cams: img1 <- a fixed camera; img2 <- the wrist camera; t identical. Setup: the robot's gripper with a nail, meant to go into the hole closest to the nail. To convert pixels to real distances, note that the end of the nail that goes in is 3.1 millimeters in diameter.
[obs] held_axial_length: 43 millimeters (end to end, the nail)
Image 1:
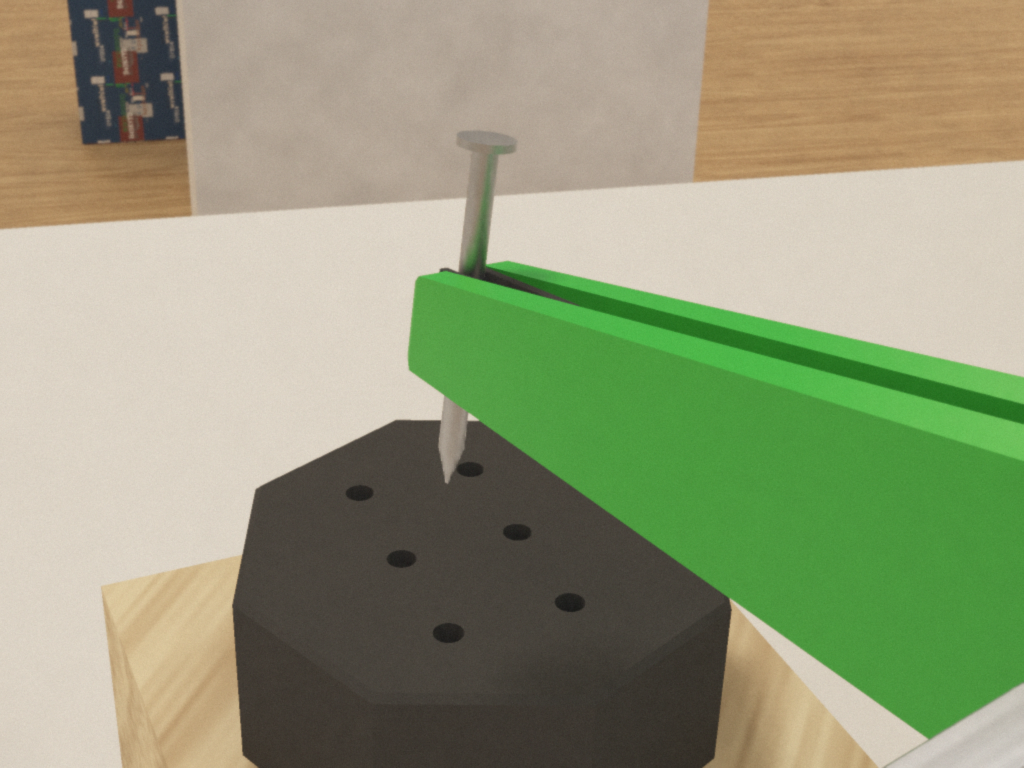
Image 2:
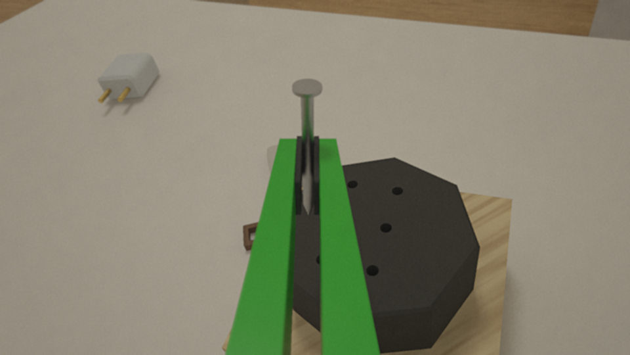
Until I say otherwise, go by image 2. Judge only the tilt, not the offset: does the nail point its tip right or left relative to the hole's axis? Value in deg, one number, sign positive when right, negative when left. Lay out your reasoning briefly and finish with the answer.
Tip at [308, 214]
30 mm back along its center line: [307, 131]
If it were straight, that would be at [285, 136]
The difference has a component of 22.8 px right
At about 4.07 px/mm, that's 22.8 / 4.07 = 5.6 mm
Its tail end leans asin(5.6 / 30) = 11° that way, so its tip points left
So: -11

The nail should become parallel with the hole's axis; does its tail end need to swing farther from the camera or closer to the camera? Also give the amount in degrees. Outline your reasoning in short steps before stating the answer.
Tip at [308, 214]
30 mm back along its center line: [307, 131]
If it were straight, that would be at [285, 136]
The difference has a component of 0.7 px farther from the camera
At about 2.54 px/mm, that's 0.7 / 2.54 = 0.3 mm
Its tail end leans asin(0.3 / 30) = 1° that way, so its tip points closer to the camera
So: 1° closer

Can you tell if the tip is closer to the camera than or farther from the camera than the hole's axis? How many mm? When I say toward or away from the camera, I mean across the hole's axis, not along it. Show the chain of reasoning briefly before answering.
Image 2: tip at [308, 214], hole at [321, 259]
Image 1: tip at [447, 482], hole at [448, 632]
Let g be the gap along the axis, d the offset away from image 2's camera, and s the offset to the right in image 2
s ≈ 0.1 mm
In image 2 it looks 13.5 mm out along the axis: 0.57 g + 0.82 d = 13.5
In image 1 it looks -0.4 mm across the axis (right is positive): -0.83 d + 0.56 s = -0.4
Solving: g = 22.9 mm, d = 0.5 mm
So: 0.5 mm farther

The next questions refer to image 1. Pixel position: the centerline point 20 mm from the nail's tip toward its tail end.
[465, 327]

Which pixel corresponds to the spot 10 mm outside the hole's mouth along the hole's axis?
[449, 569]

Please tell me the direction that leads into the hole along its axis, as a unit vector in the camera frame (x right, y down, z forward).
[-0.03, 0.86, 0.50]

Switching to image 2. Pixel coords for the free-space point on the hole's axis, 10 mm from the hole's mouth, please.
[316, 241]

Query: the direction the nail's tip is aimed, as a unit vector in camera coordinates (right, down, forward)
[0.00, 0.74, 0.67]

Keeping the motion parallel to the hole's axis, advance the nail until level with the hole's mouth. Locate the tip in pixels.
[321, 258]

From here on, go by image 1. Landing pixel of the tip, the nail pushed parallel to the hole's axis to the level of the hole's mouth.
[445, 631]
